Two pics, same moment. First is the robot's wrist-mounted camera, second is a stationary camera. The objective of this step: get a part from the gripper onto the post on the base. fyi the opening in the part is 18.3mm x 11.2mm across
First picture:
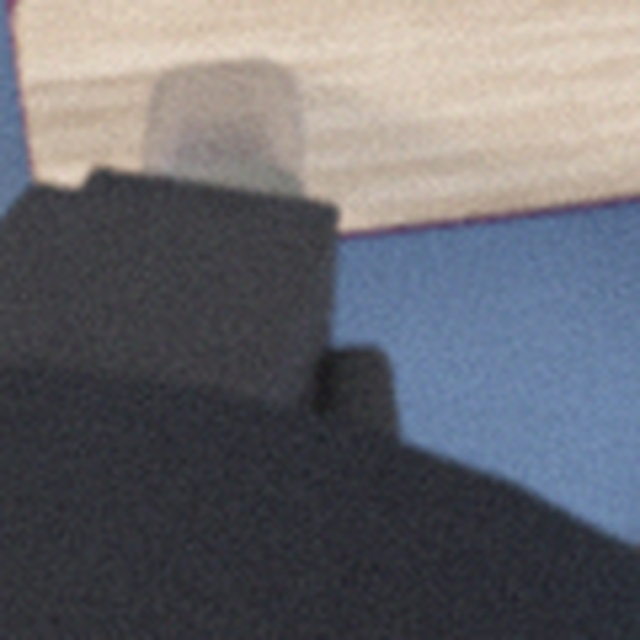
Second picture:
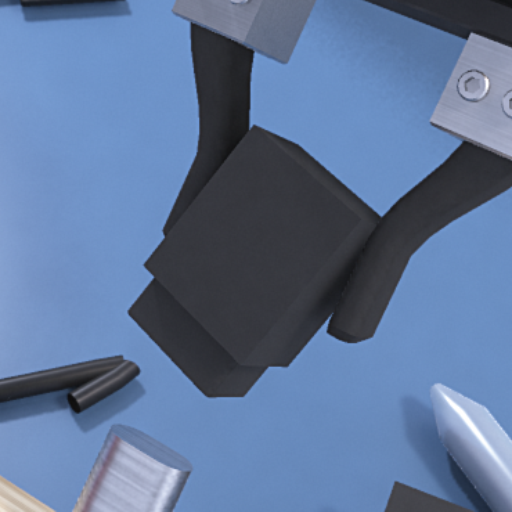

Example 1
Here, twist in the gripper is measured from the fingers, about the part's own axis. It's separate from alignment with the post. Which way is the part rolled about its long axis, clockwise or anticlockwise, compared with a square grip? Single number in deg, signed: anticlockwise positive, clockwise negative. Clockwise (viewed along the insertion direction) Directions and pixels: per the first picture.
0.2

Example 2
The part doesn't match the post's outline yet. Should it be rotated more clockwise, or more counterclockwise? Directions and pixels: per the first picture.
It should be rotated more counterclockwise.

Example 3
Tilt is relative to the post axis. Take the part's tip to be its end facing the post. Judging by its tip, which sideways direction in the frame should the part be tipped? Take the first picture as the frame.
Left

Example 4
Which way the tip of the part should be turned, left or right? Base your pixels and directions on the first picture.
It should be turned to the left.

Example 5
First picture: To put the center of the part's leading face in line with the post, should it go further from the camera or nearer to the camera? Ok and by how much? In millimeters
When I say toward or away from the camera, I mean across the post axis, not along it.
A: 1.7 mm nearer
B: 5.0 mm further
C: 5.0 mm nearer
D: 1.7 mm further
B

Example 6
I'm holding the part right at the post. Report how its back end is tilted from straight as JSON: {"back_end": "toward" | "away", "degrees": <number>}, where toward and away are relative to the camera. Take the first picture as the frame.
{"back_end": "away", "degrees": 1.7}
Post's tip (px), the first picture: [220, 209]
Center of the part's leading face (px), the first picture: [211, 257]
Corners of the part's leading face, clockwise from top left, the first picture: [90, 161], [342, 200], [331, 350], [88, 308]
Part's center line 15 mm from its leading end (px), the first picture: [160, 339]
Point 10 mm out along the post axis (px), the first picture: [218, 254]
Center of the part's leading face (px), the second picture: [185, 355]
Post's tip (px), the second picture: [151, 447]
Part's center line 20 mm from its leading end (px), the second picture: [251, 273]
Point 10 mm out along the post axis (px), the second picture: [173, 400]
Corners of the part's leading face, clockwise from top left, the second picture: [124, 311], [165, 315], [245, 398], [206, 398]
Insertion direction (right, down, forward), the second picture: [-0.41, 0.91, 0.10]
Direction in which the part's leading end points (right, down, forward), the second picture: [-0.60, 0.77, 0.20]
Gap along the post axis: 20.2 mm
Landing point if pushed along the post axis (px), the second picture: [141, 450]
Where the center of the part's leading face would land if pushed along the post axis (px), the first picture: [215, 166]
